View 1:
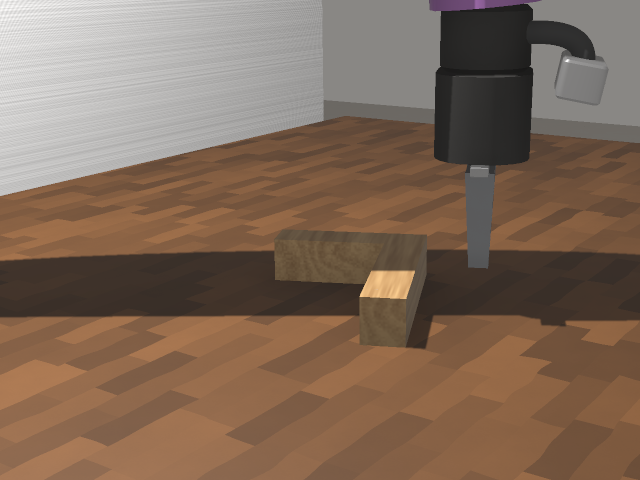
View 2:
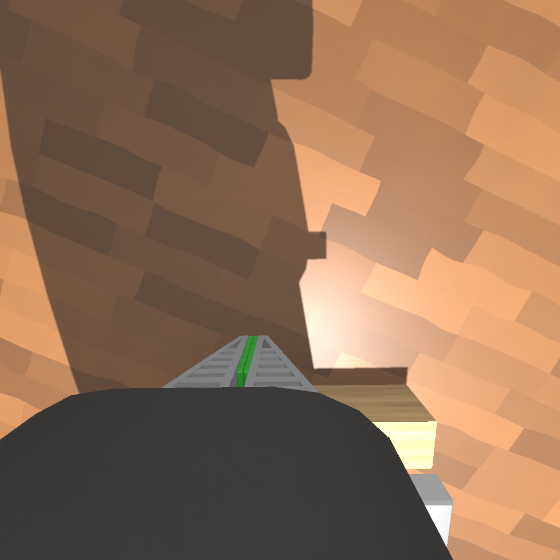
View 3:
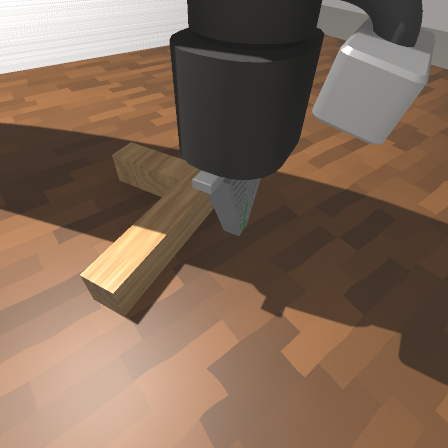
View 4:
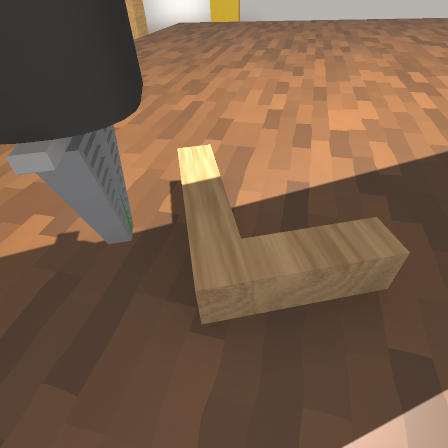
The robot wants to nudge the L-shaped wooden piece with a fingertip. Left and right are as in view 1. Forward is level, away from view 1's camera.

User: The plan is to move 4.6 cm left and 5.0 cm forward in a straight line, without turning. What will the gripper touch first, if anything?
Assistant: The L-shaped wooden piece
